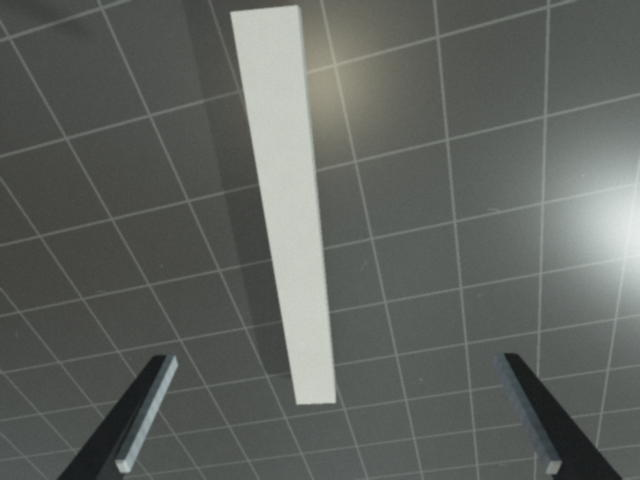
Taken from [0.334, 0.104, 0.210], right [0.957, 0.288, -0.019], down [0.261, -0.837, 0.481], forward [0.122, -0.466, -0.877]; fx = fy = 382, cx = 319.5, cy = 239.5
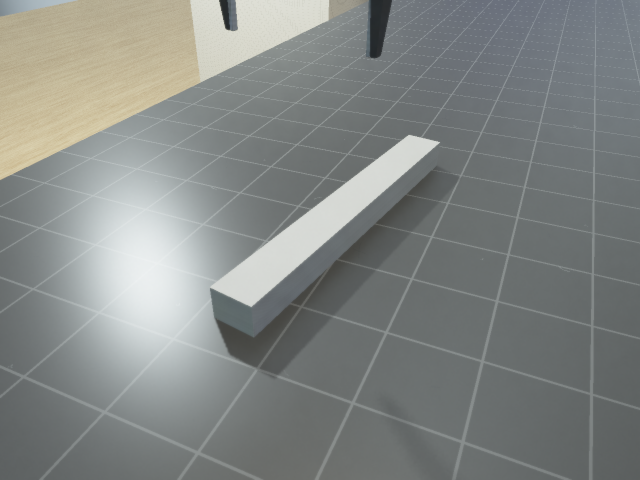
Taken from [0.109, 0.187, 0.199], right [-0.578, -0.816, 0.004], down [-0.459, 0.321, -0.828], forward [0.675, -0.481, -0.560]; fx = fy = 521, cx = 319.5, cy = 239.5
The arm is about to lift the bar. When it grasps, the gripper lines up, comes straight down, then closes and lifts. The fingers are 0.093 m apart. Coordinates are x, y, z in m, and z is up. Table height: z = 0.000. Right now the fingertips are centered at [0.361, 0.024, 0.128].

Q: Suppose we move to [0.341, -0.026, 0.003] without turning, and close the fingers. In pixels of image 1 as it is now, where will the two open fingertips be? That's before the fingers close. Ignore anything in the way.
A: [205, 258] and [350, 256]

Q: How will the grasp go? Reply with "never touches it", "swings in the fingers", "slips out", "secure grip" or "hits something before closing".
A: secure grip

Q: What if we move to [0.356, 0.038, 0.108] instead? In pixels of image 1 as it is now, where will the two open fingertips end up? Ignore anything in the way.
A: [188, 280] and [478, 276]

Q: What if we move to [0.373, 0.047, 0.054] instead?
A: [268, 203] and [480, 199]

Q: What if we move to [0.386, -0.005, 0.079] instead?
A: [263, 333] and [470, 332]

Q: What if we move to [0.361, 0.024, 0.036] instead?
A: [239, 223] and [423, 220]

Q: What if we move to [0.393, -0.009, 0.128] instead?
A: [258, 444] and [530, 444]

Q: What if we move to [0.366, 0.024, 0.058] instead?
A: [239, 247] and [443, 244]

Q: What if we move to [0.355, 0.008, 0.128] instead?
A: [150, 389] and [448, 389]

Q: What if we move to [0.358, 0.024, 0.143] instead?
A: [144, 399] and [503, 398]
